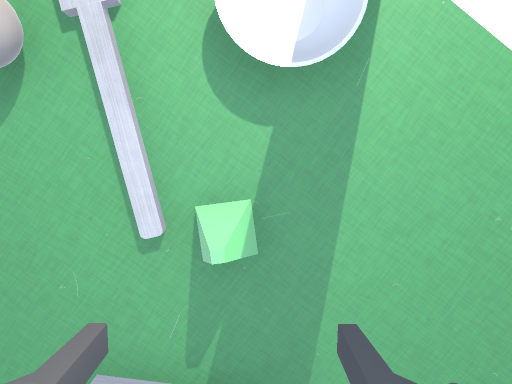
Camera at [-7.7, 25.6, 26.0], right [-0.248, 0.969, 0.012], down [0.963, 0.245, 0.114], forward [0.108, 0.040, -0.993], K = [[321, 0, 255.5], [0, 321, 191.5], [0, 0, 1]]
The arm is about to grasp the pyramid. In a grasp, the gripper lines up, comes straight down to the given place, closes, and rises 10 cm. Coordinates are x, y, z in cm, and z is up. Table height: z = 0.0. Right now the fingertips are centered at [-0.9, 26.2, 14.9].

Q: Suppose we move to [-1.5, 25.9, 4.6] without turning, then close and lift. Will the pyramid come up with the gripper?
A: Yes.

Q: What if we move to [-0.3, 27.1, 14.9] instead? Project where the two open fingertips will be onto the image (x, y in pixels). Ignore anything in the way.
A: [128, 358] and [356, 359]

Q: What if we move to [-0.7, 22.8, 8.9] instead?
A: [93, 264] and [246, 265]

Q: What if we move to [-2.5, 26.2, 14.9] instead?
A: [116, 297] and [349, 298]

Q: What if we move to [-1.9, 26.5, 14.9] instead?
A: [120, 316] and [352, 317]
